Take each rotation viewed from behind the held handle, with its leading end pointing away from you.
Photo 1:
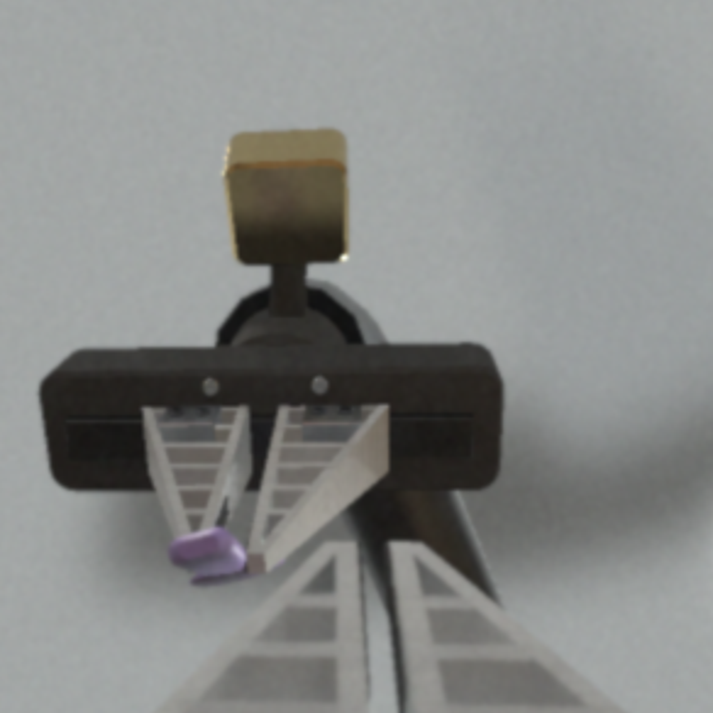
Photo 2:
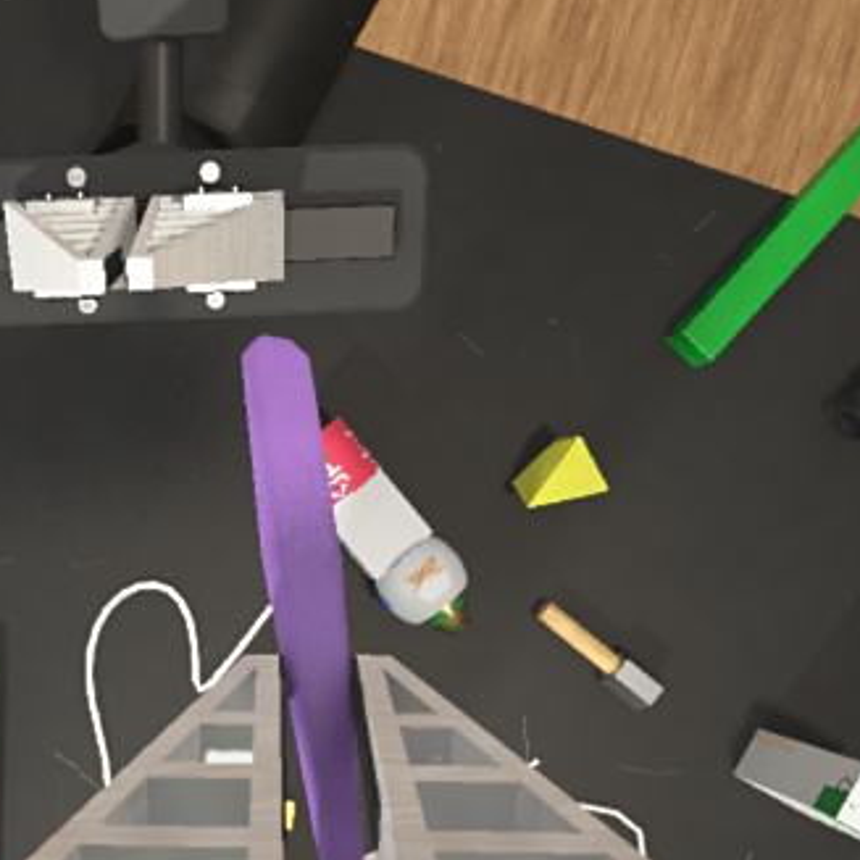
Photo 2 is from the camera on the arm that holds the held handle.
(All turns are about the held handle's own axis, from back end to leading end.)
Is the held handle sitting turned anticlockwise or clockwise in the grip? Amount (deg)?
clockwise, 16°
